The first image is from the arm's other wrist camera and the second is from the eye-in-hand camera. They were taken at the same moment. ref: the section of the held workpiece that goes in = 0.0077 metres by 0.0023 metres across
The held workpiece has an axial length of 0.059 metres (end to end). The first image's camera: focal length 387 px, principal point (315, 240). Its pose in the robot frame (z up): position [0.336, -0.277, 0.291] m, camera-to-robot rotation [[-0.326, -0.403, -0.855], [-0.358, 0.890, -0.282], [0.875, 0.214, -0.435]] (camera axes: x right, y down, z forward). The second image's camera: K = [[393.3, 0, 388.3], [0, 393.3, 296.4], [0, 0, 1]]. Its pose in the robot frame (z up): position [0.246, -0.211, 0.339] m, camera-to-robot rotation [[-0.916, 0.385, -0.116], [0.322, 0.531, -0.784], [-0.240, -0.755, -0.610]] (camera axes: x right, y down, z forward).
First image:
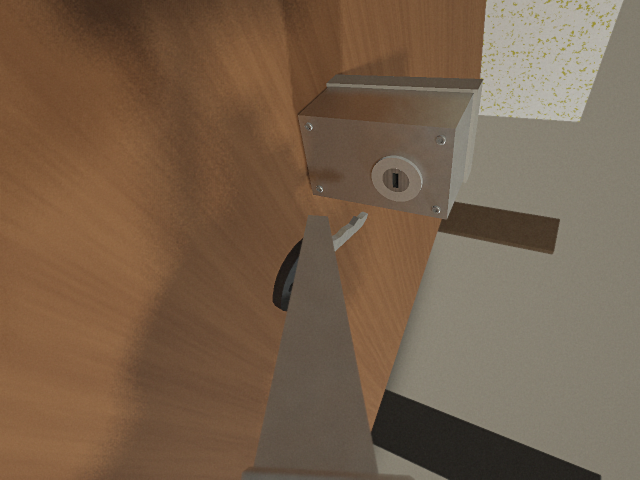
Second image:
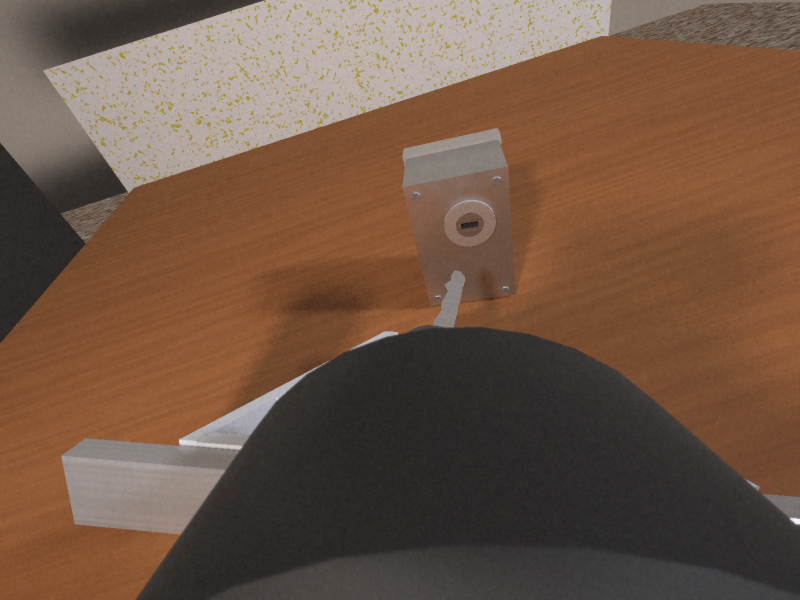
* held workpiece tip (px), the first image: (365, 214)
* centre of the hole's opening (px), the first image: (395, 180)
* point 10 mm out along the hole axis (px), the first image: (388, 192)
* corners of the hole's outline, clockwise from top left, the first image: (392, 172), (398, 173), (398, 188), (392, 187)
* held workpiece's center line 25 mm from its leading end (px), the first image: (334, 242)
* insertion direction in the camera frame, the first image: [0.46, -0.65, 0.61]
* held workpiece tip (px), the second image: (457, 272)
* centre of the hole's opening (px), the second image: (469, 225)
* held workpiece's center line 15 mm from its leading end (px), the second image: (450, 297)
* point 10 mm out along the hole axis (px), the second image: (471, 235)
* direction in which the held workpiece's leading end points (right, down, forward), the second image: [0.28, -0.70, 0.65]
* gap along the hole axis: 38.3 mm
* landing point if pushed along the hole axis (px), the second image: (453, 227)
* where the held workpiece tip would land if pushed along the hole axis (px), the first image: (395, 166)
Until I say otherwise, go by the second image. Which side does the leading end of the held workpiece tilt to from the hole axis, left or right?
right
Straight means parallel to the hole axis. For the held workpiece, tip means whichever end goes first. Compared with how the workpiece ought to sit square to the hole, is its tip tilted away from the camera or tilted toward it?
Toward it
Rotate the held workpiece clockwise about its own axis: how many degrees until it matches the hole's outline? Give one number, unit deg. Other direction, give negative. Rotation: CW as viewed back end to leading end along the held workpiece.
-14
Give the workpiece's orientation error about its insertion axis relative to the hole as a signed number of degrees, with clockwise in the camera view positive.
14°
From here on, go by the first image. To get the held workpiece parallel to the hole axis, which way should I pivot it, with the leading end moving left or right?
left
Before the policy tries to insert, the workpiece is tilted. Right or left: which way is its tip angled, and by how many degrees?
Right, 9 degrees
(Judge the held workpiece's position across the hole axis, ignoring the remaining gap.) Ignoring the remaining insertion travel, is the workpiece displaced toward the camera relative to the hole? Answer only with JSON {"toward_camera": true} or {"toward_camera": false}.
{"toward_camera": true}
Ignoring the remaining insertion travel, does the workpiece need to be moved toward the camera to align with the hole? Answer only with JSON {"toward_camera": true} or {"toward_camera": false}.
{"toward_camera": false}
